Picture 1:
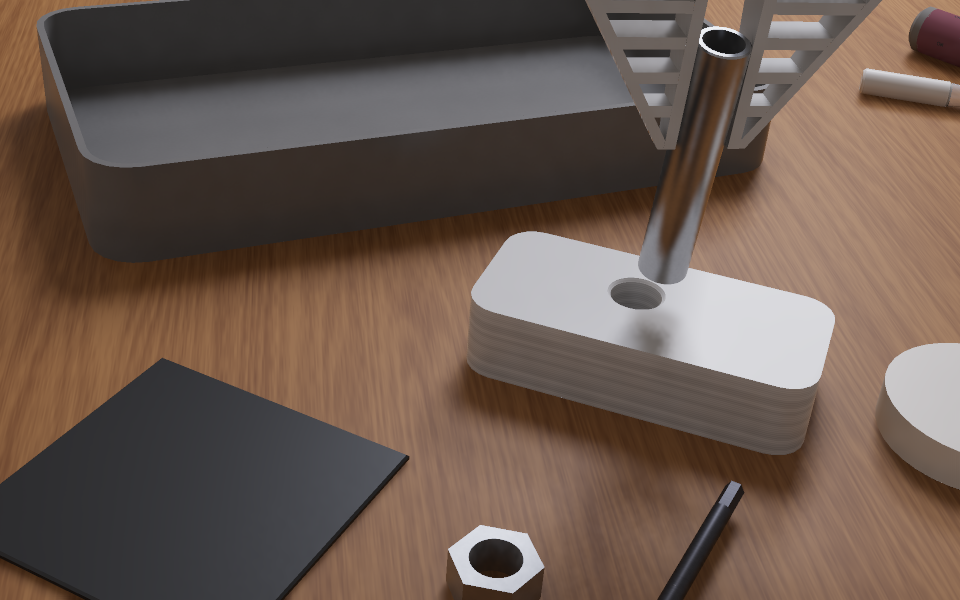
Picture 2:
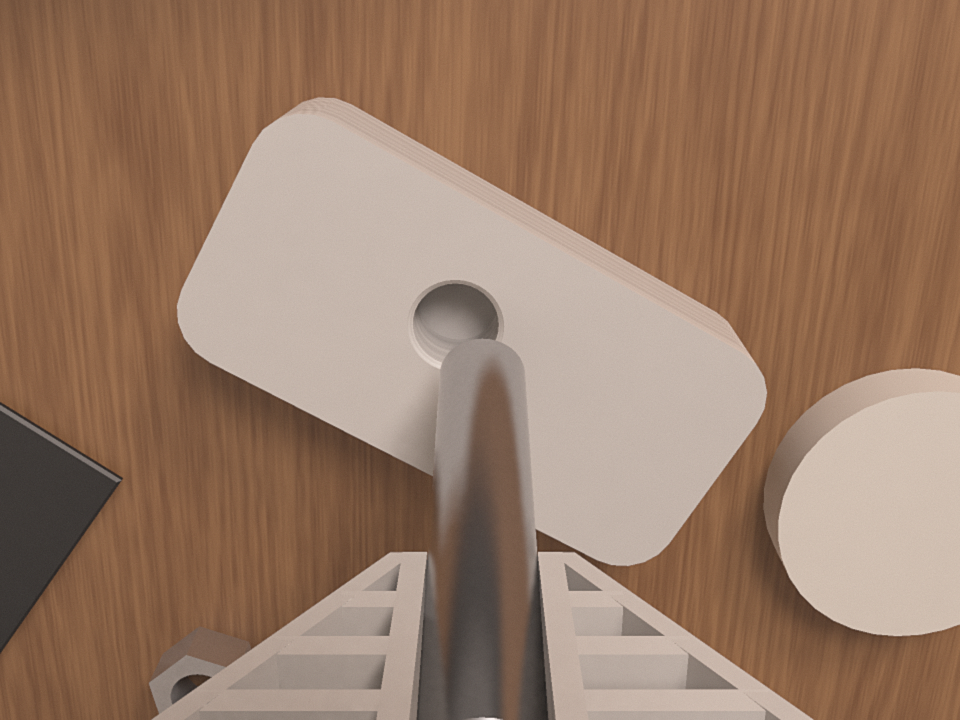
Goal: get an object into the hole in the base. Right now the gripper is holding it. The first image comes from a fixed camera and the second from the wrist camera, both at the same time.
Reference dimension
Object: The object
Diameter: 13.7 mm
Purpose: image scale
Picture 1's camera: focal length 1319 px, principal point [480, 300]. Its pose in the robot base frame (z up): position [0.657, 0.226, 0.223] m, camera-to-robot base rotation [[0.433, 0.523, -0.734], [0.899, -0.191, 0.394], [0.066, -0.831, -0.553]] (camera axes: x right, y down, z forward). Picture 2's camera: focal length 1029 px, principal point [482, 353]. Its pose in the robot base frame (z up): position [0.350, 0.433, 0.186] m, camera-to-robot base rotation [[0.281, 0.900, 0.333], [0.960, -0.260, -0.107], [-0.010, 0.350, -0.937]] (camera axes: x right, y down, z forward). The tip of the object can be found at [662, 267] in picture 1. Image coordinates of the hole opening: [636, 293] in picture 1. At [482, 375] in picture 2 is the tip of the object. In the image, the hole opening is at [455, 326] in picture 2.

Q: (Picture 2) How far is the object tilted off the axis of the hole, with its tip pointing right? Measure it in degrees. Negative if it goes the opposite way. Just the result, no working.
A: -1
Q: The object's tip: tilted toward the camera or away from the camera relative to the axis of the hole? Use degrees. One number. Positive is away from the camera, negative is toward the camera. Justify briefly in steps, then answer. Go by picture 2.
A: If it were straight, the object would be seen about 22° from end-on
It's seen about 32° from end-on
Its rear end leans 32 - 22 = 10° away from the camera, so its tip points toward the camera
Answer: -10
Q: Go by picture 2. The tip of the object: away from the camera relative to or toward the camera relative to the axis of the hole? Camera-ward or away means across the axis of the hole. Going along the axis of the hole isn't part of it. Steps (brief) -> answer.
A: Picture 2: tip at [482, 375], hole at [455, 326]
Picture 1: tip at [662, 267], hole at [636, 293]
Let g be the gap along the axis, d the offset away from picture 2's camera, and s the offset to the right in picture 2
s ≈ 4.9 mm
In picture 2 it looks 7.3 mm out along the axis: 0.33 g + 0.94 d - 0.04 s = 7.3
In picture 1 it looks 8.1 mm out along the axis: 0.84 g - 0.52 d + 0.15 s = 8.1
Solving: g = 11.3 mm, d = 4.0 mm
Answer: away
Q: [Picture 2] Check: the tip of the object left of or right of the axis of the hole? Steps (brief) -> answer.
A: Tip at [482, 375], hole at [455, 326]
Gap along the axis ≈ 11.3 mm
Pushed straight in, it lands at [483, 351]
Its miss has a component of 29.0 px right
Scale that way ≈ 5.91 px/mm
Offset = 29.0 / 5.91 = 4.9 mm
Answer: right
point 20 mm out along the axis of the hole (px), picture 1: [646, 232]
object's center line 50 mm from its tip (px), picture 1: [702, 119]
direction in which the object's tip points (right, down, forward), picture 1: [-0.10, 0.72, 0.69]
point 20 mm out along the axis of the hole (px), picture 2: [451, 369]
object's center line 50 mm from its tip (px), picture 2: [482, 601]
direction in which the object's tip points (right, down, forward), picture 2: [0.00, -0.51, 0.86]
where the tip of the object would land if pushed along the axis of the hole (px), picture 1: [656, 301]
